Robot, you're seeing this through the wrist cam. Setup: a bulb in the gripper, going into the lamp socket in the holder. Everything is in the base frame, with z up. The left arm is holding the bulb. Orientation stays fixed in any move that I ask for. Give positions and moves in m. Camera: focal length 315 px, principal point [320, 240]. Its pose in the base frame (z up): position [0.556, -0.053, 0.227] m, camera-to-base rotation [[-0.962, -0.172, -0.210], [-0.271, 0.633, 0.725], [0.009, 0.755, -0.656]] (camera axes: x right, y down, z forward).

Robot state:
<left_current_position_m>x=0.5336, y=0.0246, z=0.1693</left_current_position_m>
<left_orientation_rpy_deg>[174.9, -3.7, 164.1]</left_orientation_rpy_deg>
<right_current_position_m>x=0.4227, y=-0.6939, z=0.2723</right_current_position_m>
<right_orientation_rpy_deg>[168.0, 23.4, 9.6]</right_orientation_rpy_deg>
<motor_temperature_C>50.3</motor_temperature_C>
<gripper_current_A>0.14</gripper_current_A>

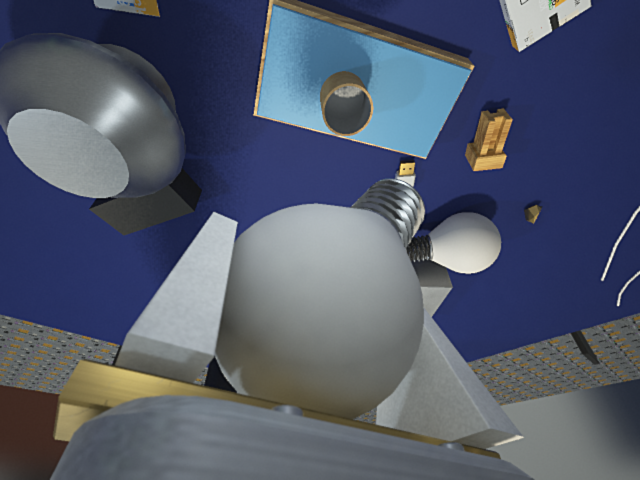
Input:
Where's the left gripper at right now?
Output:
x=0.5336, y=0.0246, z=0.1693
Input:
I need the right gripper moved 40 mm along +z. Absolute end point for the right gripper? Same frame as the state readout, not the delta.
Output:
x=0.4227, y=-0.6939, z=0.3123
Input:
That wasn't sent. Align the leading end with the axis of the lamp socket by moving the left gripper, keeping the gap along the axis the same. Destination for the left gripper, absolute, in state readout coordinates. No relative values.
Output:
x=0.5469, y=0.0167, z=0.1681
